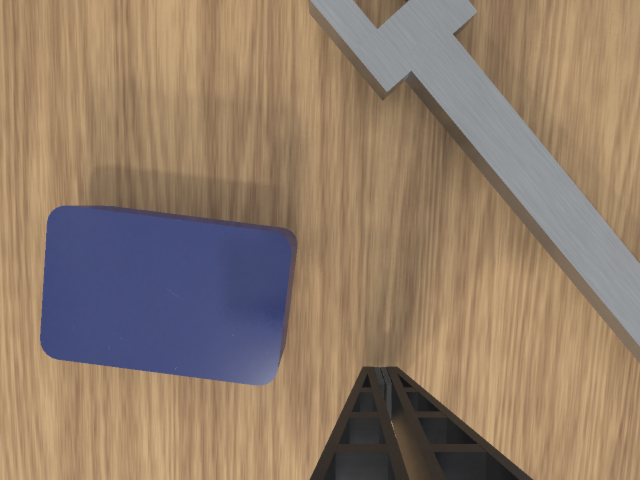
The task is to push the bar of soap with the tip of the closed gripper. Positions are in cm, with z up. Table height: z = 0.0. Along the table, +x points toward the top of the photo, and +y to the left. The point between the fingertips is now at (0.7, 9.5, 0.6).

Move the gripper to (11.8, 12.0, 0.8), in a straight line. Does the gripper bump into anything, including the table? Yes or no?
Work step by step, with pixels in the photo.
Path of the gripper's tip: (379, 383) to (317, 104)
Height above the table: 0.6 cm to 0.8 cm
Nothing is in the way.
Answer: No

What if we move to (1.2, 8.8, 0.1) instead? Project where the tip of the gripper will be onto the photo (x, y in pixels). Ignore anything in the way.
(394, 368)
